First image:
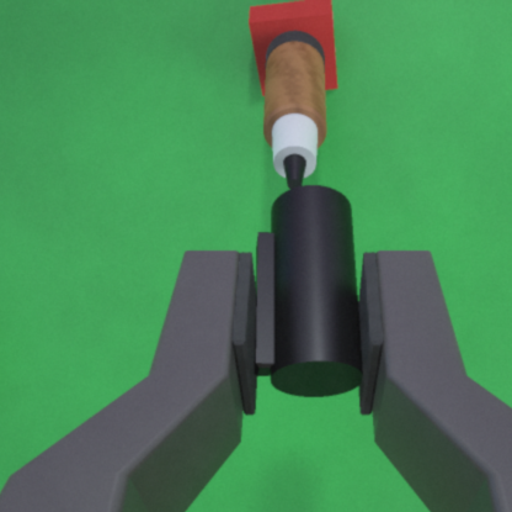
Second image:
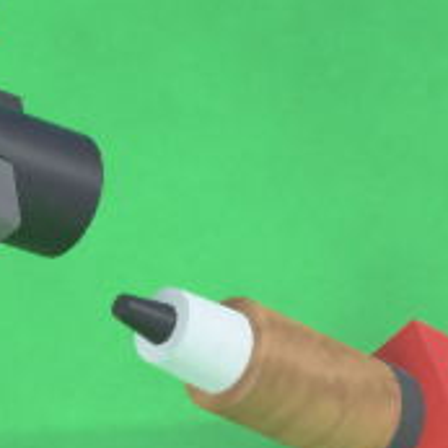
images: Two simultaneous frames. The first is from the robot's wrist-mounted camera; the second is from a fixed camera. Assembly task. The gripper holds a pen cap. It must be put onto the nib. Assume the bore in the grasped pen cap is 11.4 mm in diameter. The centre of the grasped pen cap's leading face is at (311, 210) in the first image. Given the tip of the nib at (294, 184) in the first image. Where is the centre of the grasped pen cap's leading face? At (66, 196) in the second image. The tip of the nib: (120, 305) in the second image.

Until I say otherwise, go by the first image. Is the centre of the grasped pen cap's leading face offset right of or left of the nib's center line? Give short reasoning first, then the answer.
Leading end at (311, 210), nib at (294, 184)
Gap along the axis ≈ 20.9 mm
Pushed straight on, it lands at (310, 129)
Its miss has a component of 15.5 px right
Scale that way ≈ 5.1 px/mm
Offset = 15.5 / 5.1 = 3.0 mm
Answer: right
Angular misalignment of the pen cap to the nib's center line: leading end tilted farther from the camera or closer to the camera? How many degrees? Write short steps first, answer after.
If it were straight, the pen cap would be seen about 45° from end-on
It's seen about 52° from end-on
Its rear end leans 52 - 45 = 7° farther from the camera, so its leading end points closer to the camera
Answer: closer, 7 deg
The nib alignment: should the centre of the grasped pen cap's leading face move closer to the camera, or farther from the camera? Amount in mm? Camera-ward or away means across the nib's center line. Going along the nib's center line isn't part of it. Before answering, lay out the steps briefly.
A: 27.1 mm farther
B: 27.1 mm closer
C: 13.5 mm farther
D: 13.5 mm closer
The first image: leading end at (311, 210), nib at (294, 184)
The second image: leading end at (66, 196), nib at (120, 305)
Let g be the gap along the axis, d the offset away from the first image's camera, and s the offset to the right in the first image
s ≈ 3.0 mm
In the first image it looks 4.2 mm out along the axis: 0.68 g + 0.73 d - 0.01 s = 4.2
In the second image it looks -8.1 mm across the axis (down is positive): 0.75 d + 0.67 s = -8.1
Solving: g = 20.7 mm, d = -13.5 mm
Answer: C
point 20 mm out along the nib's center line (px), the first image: (294, 259)
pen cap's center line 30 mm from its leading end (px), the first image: (316, 375)
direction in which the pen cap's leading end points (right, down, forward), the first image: [-0.02, -0.89, 0.45]
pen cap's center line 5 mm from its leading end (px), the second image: (27, 182)
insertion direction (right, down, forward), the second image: [0.76, 0.41, 0.50]
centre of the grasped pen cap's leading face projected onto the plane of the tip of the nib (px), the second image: (207, 263)
